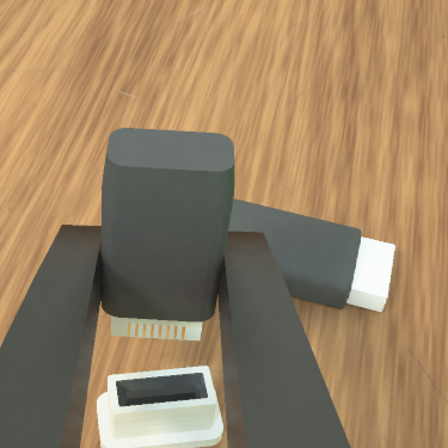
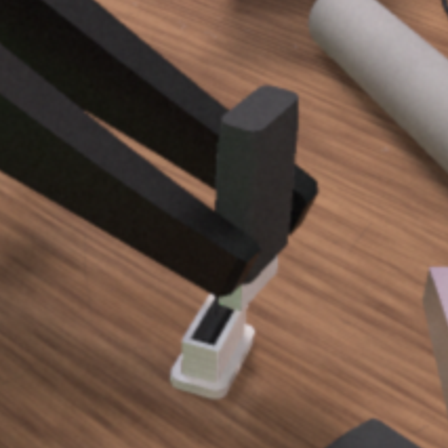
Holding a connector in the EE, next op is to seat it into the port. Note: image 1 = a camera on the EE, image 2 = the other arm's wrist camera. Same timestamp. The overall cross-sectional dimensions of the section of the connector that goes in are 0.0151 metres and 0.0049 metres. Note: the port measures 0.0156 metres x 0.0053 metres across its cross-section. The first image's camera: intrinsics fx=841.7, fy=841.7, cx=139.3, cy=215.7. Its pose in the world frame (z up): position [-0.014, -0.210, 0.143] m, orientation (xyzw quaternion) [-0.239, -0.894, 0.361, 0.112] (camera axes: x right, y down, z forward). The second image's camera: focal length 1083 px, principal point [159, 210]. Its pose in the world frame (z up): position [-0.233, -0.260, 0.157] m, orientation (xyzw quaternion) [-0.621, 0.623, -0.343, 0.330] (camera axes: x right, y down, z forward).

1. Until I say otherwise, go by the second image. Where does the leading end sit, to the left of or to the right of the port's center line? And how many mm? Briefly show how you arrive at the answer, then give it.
Leading end at [248, 288], port at [215, 319]
Gap along the axis ≈ 9.6 mm
Pushed straight in, it lands at [245, 326]
Its miss has a component of 30.3 px to the right
Scale that way ≈ 4.95 px/mm
Offset = 30.3 / 4.95 = 6.1 mm
Final answer: 6.1 mm right
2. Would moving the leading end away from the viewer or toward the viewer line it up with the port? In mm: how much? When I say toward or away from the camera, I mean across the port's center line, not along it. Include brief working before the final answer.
The second image: leading end at [248, 288], port at [215, 319]
The first image: leading end at [155, 327], port at [161, 389]
Let g be the gap along the axis, d the offset away from the second image's camera, and s the offset to the right in the second image
s ≈ 6.1 mm
In the second image it looks 6.5 mm out along the axis: 0.78 g + 0.63 d - 0.01 s = 6.5
In the first image it looks -1.9 mm across the axis (right is positive): -0.87 d - 0.49 s = -1.9
Solving: g = 9.4 mm, d = -1.3 mm
Final answer: 1.3 mm away
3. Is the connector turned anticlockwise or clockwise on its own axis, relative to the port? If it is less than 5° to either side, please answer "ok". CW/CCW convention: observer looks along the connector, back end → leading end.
Clockwise
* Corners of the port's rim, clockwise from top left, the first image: [115, 380], [202, 372], [208, 397], [118, 407]
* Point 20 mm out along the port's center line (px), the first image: [167, 319]
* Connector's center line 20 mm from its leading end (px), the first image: [162, 249]
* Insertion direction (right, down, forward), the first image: [-0.03, 0.70, 0.71]
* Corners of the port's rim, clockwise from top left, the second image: [216, 294], [240, 301], [214, 346], [189, 339]
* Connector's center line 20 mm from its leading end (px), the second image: [254, 203]
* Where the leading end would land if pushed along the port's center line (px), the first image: [153, 359]
